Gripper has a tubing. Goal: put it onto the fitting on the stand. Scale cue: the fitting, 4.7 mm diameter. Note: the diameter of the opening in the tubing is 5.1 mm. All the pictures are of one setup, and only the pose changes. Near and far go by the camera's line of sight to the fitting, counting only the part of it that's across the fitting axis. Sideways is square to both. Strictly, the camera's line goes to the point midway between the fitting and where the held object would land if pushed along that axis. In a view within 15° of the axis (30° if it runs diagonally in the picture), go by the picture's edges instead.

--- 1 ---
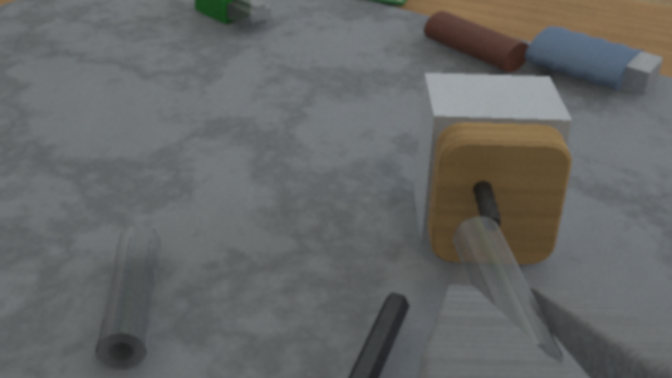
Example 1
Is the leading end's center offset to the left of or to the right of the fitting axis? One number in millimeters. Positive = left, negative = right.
4.1
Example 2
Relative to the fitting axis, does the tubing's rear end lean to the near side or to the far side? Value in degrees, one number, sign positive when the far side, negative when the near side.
4.0
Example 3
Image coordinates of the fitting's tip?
[492, 224]
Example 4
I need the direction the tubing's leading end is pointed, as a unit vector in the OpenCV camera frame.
[-0.13, -0.47, 0.87]

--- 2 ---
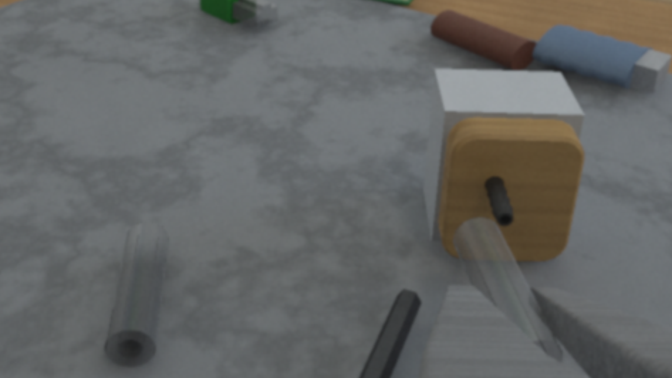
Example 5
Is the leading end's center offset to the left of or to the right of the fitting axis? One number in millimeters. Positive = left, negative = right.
7.1
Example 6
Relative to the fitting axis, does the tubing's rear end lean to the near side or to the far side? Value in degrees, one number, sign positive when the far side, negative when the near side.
2.8
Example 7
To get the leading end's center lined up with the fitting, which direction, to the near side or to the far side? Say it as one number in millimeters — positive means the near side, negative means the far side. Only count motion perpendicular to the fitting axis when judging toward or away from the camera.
1.7
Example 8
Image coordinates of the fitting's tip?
[505, 219]
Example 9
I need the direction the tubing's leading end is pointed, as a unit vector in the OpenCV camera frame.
[-0.13, -0.45, 0.89]

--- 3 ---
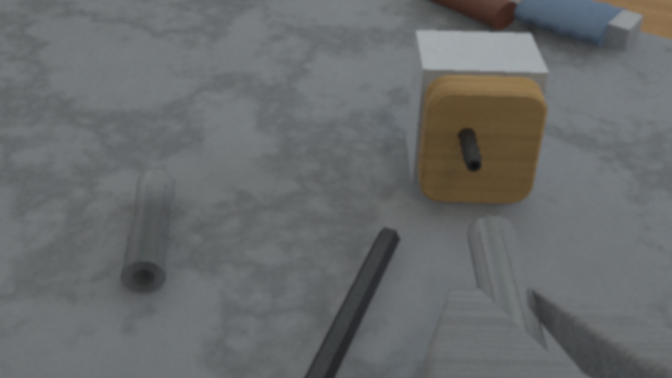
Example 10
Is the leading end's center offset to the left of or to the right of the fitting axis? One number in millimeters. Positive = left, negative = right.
0.0
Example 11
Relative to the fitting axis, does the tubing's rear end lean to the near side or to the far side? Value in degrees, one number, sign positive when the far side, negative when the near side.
0.0
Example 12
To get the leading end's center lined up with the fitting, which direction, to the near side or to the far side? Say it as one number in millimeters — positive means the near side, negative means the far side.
0.0
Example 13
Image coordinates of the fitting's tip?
[474, 166]
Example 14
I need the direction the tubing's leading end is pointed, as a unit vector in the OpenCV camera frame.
[0.02, -0.50, 0.87]

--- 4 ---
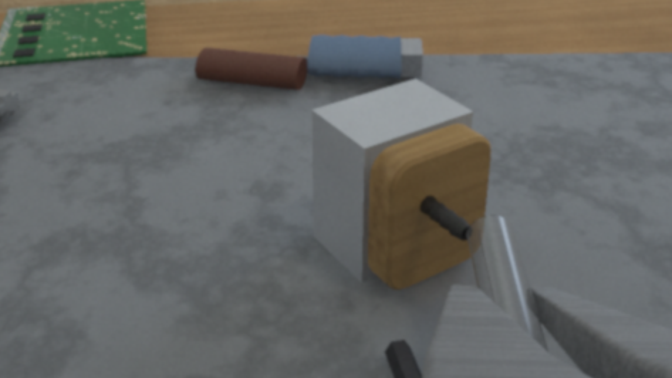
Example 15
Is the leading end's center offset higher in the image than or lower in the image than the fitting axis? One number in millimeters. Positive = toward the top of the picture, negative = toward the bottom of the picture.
3.2
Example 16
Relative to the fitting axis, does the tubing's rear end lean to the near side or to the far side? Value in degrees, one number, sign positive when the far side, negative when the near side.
-21.7
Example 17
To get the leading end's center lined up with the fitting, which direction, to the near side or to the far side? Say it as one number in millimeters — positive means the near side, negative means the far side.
2.9
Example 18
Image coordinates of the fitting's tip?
[466, 233]
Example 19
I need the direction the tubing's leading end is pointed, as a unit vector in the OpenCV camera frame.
[0.02, -0.50, 0.87]

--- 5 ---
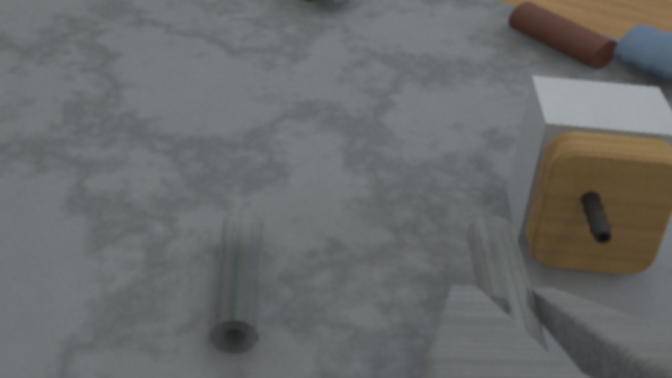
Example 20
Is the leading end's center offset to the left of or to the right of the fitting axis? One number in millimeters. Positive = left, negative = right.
23.5
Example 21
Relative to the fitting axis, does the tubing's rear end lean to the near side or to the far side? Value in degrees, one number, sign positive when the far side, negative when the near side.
1.2
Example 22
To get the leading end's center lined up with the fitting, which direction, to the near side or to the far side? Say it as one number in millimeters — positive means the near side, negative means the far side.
-10.0
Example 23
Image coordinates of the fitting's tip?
[603, 237]
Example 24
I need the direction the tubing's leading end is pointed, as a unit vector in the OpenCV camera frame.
[0.02, -0.50, 0.87]
